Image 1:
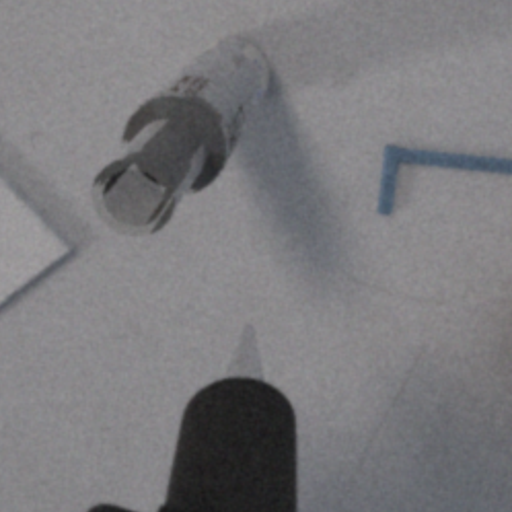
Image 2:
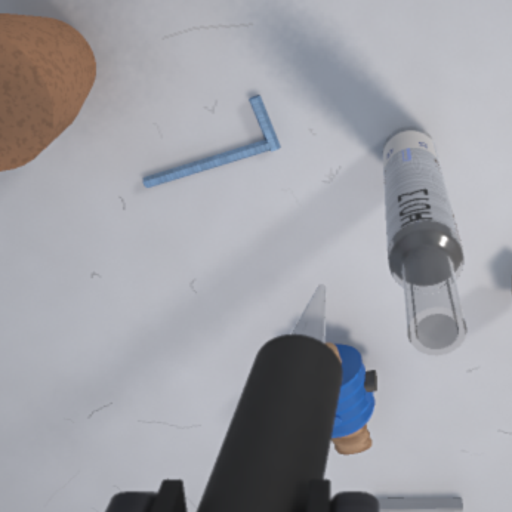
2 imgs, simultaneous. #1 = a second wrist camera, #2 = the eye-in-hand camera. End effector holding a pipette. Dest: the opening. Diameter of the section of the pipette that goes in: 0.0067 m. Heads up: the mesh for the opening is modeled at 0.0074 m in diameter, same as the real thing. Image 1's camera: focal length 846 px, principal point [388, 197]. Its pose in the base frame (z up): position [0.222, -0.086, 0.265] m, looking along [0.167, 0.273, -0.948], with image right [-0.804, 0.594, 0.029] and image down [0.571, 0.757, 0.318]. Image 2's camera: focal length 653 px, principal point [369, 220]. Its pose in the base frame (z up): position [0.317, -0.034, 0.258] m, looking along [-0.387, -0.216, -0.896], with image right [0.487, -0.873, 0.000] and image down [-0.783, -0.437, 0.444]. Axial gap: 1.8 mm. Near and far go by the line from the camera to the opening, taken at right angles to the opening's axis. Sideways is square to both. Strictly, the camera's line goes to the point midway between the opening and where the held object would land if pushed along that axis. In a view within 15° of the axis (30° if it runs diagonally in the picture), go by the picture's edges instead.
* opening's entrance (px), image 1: [133, 198]
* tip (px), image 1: [248, 328]
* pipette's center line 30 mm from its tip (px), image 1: [233, 485]
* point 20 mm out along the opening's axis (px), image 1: [82, 261]
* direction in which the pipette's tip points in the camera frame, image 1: [-0.11, -0.35, 0.93]
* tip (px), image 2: [322, 287]
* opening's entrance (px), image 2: [437, 331]
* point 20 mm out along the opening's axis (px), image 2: [450, 415]
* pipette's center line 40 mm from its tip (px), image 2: [265, 488]
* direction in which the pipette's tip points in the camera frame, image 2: [0.09, -0.44, 0.89]
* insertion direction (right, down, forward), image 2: [0.00, -0.44, 0.90]
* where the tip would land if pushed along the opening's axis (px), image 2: [322, 281]
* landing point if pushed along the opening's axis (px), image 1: [250, 322]
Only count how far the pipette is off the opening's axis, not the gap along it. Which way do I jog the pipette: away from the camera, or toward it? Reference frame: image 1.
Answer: toward
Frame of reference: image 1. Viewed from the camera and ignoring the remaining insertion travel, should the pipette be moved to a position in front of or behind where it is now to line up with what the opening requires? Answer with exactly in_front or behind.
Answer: in_front
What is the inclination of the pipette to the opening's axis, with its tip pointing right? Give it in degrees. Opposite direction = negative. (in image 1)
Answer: -4.9
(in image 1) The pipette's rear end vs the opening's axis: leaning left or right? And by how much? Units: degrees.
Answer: right, 4.9°
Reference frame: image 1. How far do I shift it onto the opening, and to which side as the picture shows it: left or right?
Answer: 19.7 mm to the left
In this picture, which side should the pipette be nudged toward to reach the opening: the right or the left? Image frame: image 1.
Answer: It should be nudged toward the left.
